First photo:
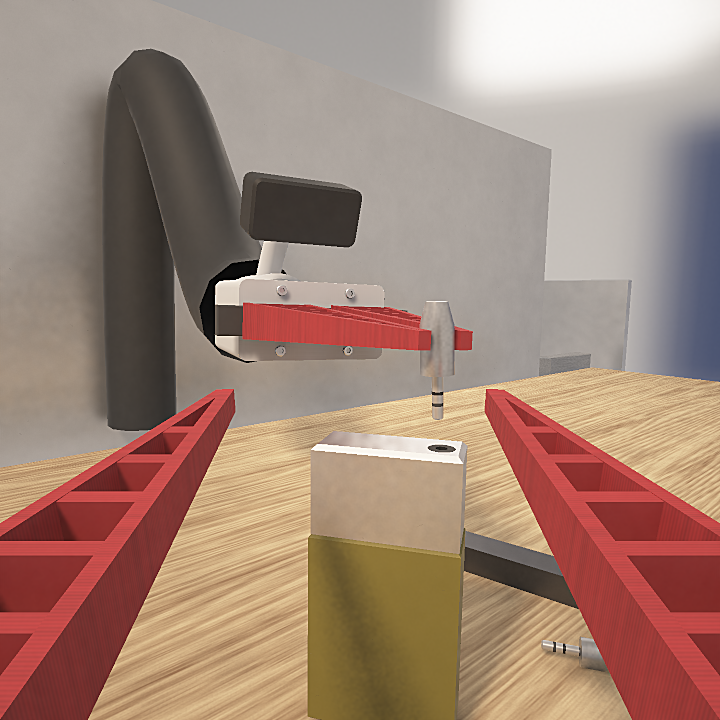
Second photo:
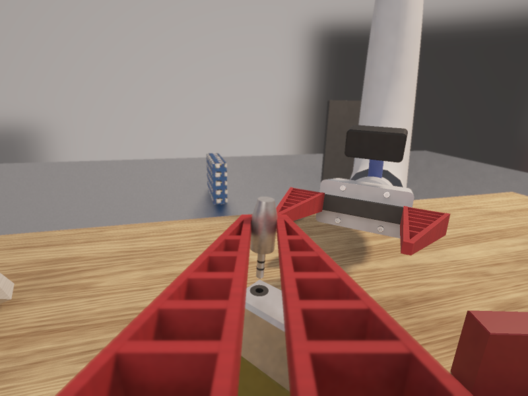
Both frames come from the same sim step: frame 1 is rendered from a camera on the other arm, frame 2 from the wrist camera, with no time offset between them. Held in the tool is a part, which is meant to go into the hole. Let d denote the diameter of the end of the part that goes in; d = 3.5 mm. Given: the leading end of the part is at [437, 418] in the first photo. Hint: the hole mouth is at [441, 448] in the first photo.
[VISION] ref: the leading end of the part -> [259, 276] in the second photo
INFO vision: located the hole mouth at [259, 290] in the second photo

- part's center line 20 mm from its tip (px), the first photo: [437, 354]
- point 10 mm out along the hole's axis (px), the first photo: [442, 416]
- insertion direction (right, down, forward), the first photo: [-0.02, 0.99, 0.12]
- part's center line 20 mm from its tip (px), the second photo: [263, 235]
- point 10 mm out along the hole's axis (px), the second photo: [259, 271]
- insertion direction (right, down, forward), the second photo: [-0.02, 0.95, 0.31]
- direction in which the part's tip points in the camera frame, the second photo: [-0.08, 0.95, 0.31]
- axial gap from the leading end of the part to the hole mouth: 8.7 mm
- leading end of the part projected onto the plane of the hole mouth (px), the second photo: [259, 293]
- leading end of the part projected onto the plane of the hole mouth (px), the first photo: [436, 446]

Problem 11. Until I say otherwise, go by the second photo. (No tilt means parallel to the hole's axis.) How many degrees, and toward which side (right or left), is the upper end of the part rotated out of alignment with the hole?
3° to the right

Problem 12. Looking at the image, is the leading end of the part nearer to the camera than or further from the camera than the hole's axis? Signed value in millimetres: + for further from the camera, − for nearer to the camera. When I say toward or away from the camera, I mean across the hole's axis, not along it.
-2.4

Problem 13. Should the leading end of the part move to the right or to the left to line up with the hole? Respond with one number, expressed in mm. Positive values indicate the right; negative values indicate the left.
-0.1

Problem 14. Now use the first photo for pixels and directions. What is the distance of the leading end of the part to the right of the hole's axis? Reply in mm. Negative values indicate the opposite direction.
-1.4
